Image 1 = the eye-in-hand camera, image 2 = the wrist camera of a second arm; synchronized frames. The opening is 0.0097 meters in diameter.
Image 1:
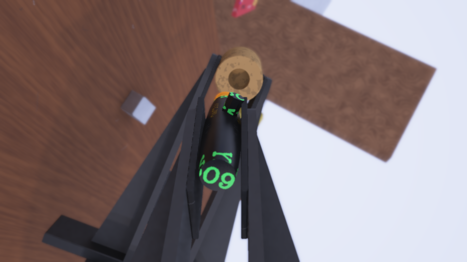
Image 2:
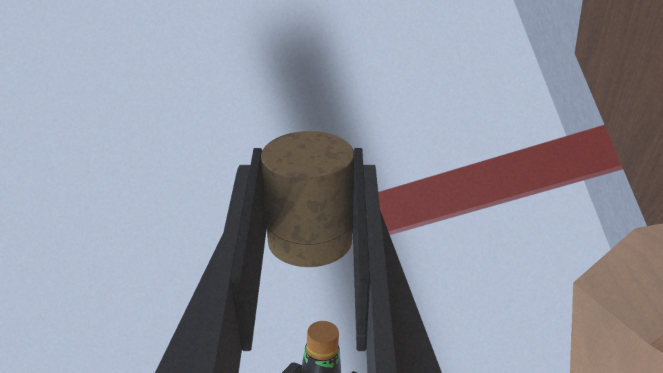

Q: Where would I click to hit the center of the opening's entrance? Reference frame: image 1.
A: (238, 79)

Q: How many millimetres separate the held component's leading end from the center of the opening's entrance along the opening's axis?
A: 28.6 mm

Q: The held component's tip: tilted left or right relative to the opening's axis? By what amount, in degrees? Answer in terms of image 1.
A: Left, 1 degree

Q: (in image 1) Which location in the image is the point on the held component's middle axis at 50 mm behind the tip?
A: (219, 162)

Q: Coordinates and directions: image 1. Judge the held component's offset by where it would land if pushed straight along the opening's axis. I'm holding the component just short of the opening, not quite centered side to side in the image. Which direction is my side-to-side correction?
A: Rightward.

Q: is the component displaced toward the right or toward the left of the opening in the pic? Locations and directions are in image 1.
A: toward the left

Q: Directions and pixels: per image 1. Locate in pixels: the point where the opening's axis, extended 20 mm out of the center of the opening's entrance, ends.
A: (237, 89)

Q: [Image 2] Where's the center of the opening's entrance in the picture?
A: (310, 240)

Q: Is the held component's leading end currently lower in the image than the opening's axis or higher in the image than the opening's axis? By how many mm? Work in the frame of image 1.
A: Lower, 2.8 mm

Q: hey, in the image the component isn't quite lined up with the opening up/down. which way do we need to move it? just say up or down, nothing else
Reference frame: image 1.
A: up

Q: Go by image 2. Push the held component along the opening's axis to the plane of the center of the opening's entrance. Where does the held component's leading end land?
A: (321, 251)

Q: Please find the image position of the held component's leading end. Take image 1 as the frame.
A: (225, 102)

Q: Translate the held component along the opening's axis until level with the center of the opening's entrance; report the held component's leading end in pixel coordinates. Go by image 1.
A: (228, 85)

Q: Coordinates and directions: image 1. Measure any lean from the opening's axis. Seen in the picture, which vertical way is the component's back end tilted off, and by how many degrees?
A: Down, 4°

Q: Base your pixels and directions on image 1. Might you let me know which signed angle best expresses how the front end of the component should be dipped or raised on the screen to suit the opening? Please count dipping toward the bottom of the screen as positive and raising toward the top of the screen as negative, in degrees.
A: +4°

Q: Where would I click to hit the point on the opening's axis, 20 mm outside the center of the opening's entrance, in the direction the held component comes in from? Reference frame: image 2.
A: (311, 297)

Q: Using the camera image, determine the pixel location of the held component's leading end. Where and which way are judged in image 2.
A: (323, 331)

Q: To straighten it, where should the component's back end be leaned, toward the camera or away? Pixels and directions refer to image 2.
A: It should be leaned away from the camera.

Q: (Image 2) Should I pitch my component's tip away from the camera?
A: No.
